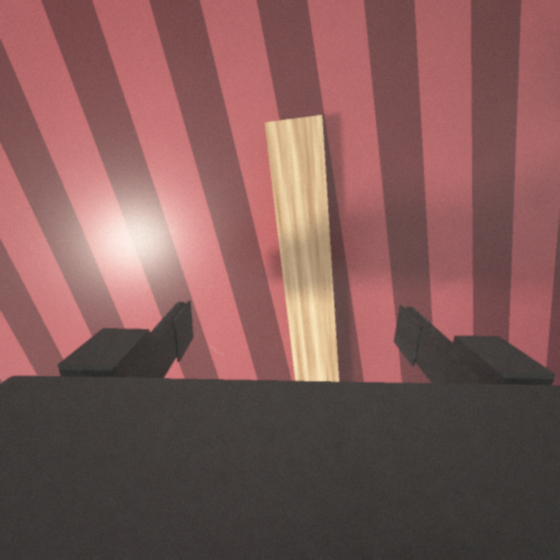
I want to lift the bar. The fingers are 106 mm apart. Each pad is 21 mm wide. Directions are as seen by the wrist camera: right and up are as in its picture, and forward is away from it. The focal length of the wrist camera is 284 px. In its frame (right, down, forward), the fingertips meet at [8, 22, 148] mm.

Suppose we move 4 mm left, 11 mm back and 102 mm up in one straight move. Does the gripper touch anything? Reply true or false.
false
